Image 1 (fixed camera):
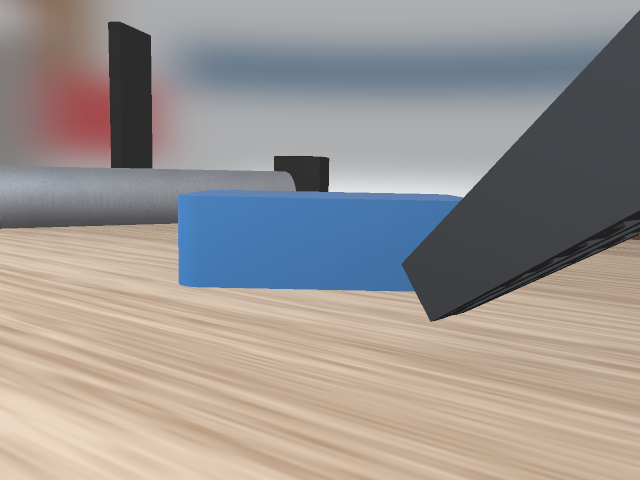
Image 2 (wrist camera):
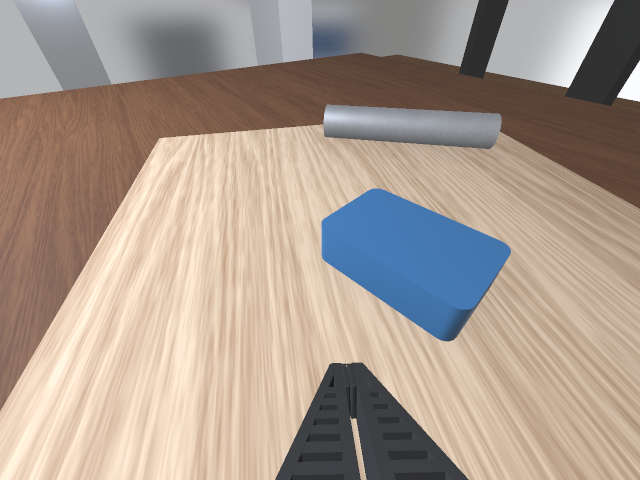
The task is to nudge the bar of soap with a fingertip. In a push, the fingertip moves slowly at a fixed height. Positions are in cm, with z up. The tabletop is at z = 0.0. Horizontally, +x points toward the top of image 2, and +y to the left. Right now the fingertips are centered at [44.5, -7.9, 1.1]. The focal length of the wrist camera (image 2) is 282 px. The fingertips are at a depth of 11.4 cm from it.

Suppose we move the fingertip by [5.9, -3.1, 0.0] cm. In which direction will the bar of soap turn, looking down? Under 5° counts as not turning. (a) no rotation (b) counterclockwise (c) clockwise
a

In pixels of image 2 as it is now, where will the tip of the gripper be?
[394, 269]

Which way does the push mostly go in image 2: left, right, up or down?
up

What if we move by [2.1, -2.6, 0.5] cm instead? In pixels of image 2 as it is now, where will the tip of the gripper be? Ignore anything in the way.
[402, 325]

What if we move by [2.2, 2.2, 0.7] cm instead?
[295, 320]

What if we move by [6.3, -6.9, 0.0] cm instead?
[460, 263]
